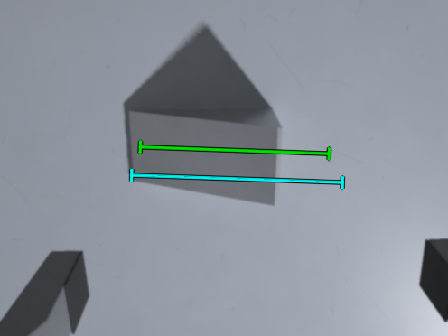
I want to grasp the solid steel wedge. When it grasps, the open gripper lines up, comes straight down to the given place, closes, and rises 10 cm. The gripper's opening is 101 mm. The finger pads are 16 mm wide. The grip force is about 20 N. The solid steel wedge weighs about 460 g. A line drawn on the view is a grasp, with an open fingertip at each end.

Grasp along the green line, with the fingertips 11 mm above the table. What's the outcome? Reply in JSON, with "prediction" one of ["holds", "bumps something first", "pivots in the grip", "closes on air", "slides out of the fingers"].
{"prediction": "slides out of the fingers"}
